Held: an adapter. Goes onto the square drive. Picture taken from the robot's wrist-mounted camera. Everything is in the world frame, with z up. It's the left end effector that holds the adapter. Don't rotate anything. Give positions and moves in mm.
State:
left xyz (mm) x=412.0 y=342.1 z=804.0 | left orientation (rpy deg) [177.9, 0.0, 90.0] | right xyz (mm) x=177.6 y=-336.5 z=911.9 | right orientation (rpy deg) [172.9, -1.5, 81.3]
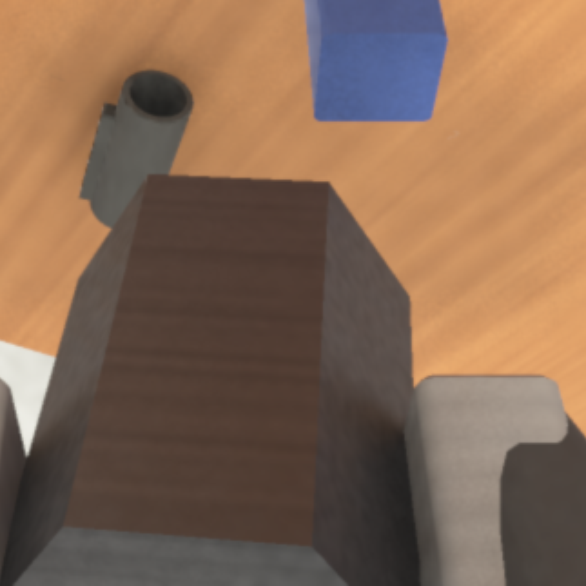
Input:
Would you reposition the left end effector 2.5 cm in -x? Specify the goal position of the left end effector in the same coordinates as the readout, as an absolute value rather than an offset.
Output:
x=387.0 y=342.1 z=804.0

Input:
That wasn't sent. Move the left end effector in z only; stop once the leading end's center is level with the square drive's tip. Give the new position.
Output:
x=412.0 y=342.1 z=787.6
